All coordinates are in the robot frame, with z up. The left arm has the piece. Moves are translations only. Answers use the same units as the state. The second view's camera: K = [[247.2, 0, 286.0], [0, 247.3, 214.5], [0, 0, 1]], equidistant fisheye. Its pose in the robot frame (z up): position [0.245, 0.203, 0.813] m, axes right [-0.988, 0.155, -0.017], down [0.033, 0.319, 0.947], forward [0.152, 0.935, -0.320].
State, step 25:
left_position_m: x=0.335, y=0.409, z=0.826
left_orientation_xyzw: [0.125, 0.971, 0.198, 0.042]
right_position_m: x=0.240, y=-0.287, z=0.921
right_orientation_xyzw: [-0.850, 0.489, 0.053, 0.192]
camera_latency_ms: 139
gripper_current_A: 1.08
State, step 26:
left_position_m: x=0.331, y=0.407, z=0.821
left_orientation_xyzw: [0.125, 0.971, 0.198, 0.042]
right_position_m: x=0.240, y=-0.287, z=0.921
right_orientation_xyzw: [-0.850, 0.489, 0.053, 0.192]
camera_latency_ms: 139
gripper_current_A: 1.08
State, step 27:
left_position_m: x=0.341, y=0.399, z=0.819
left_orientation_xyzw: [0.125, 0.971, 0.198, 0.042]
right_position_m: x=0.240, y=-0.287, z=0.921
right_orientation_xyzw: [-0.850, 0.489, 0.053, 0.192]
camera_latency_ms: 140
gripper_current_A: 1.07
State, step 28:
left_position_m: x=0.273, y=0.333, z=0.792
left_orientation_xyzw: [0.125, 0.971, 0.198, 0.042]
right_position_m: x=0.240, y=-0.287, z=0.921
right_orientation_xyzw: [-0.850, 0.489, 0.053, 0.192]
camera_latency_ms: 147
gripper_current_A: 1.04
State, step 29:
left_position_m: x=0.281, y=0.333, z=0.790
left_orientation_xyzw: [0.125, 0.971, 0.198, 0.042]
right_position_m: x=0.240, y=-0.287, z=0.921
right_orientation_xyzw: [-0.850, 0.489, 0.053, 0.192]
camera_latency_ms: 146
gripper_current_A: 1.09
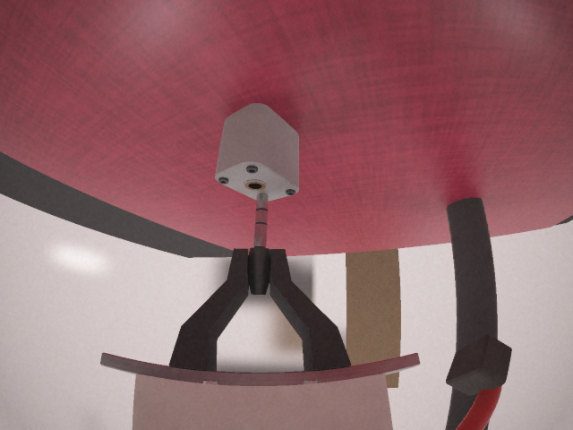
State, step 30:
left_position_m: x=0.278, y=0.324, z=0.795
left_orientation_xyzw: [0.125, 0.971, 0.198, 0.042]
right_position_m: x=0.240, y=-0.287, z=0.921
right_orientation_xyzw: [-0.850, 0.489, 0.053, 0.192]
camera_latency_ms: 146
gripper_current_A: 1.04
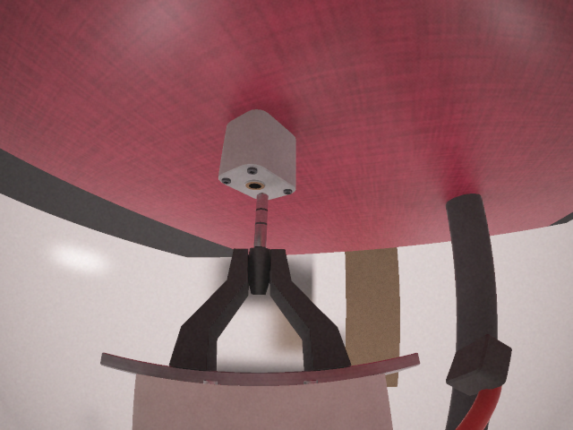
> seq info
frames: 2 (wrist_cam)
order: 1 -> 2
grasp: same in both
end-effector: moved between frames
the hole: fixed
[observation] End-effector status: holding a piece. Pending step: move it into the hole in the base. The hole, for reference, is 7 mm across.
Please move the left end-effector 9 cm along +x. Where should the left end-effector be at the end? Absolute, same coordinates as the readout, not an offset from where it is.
x=0.368, y=0.324, z=0.795
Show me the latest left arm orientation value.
[0.125, 0.971, 0.198, 0.042]
